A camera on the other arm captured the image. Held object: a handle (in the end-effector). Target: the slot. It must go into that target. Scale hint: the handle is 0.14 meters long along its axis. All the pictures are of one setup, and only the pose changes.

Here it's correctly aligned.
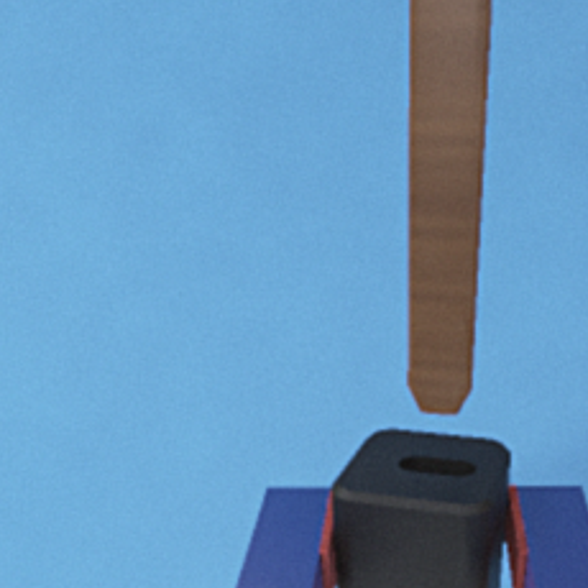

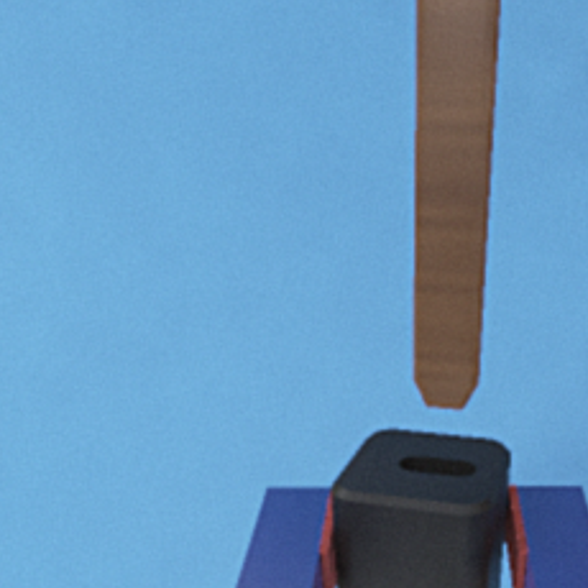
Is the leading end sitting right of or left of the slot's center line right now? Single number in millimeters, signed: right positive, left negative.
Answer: 0.9

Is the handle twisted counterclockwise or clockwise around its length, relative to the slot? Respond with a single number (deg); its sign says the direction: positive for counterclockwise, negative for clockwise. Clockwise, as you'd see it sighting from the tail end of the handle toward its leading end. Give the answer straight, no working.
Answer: 2

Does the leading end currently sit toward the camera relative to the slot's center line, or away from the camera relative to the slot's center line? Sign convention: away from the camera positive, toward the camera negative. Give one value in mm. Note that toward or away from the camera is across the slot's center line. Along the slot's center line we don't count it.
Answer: -1.4

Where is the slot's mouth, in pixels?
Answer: (437, 466)

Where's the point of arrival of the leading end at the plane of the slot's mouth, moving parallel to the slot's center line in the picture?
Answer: (443, 470)

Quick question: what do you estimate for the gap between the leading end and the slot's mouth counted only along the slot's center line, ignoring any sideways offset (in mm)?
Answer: 10.5 mm

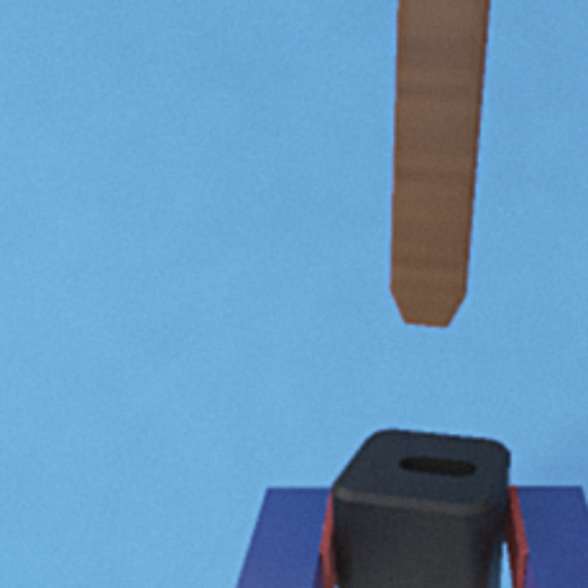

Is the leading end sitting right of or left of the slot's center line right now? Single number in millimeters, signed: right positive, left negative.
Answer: -2.1

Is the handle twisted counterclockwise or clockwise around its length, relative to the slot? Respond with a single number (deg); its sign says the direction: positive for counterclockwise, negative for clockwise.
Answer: 2

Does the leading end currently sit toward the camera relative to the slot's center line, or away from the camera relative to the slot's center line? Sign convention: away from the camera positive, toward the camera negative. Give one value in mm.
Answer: -11.5

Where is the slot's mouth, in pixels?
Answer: (437, 466)

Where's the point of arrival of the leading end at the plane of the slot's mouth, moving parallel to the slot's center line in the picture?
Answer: (423, 499)

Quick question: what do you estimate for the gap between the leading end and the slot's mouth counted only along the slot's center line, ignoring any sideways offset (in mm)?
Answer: 25.4 mm

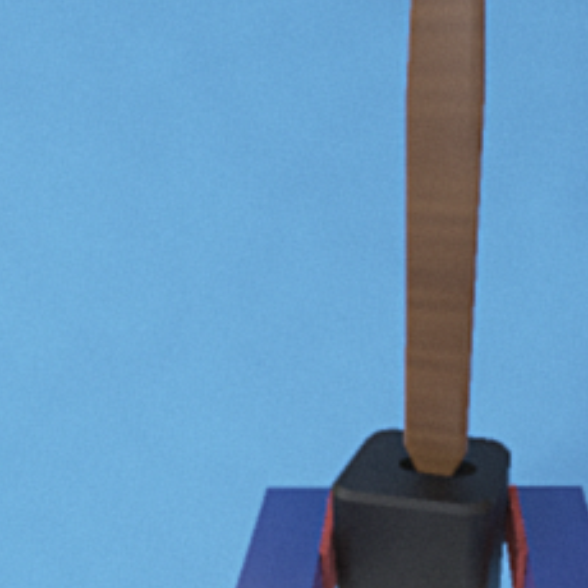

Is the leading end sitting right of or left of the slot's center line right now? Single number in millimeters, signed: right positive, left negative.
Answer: -0.3

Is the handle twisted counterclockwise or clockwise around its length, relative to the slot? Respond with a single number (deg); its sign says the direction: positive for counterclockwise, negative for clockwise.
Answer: -3

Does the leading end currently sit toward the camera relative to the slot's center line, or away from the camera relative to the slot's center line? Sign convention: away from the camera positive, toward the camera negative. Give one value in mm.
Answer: -2.1

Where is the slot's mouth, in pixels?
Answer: (437, 466)

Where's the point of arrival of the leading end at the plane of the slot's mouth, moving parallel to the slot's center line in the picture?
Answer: (435, 471)

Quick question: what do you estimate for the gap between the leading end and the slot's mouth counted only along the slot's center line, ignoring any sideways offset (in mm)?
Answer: 0.2 mm

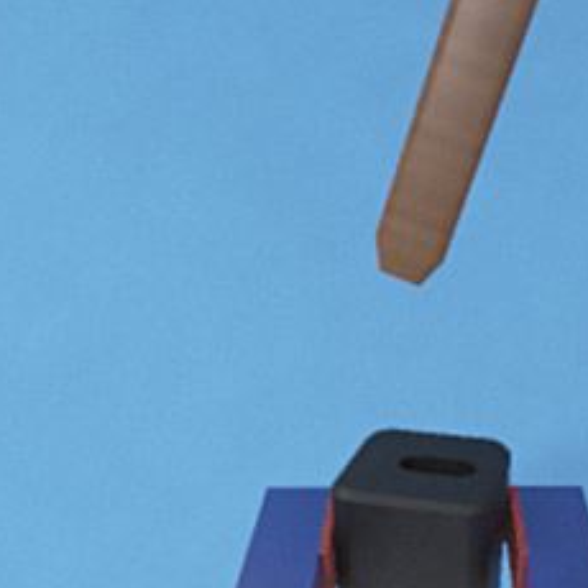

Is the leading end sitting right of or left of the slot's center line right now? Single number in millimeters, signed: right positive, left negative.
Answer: -6.0

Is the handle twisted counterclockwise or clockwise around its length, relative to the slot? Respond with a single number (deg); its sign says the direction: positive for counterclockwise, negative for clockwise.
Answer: 4

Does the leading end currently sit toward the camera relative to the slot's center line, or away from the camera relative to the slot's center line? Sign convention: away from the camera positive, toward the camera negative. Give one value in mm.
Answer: -2.3

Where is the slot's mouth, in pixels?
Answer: (437, 466)

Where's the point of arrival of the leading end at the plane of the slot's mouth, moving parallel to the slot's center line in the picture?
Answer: (399, 472)

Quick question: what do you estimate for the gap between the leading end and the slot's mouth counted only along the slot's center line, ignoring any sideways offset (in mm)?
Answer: 29.0 mm

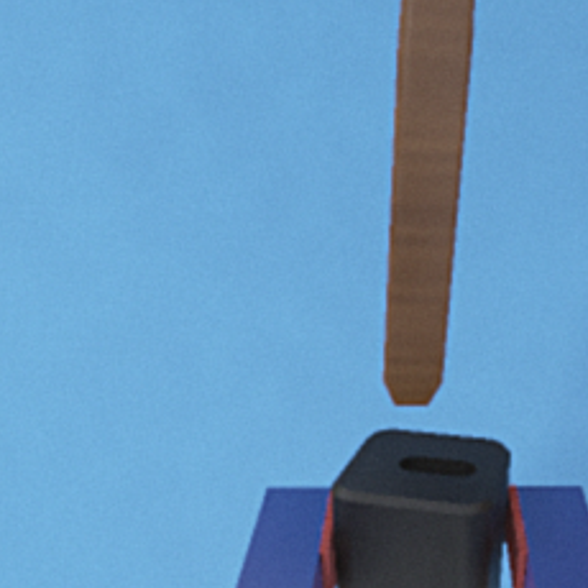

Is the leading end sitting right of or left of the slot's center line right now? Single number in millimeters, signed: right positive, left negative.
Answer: -4.4

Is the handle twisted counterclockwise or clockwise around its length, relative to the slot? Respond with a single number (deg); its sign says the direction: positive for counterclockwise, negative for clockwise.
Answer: 22

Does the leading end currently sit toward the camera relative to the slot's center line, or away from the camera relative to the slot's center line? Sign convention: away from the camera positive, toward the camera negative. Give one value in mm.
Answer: 9.7

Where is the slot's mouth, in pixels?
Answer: (437, 466)

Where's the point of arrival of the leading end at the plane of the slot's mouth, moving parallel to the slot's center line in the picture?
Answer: (411, 440)

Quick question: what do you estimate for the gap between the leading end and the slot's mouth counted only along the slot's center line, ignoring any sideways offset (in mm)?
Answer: 6.4 mm
